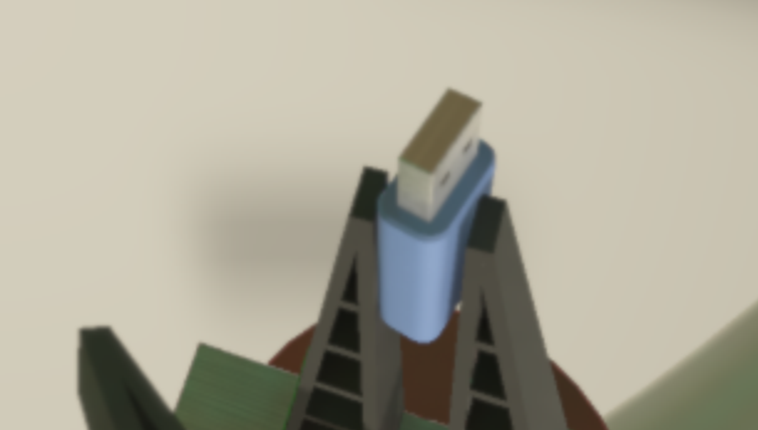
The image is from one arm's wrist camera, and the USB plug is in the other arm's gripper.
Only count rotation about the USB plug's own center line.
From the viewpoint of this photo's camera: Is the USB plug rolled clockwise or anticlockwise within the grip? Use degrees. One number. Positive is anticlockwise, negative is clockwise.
-16
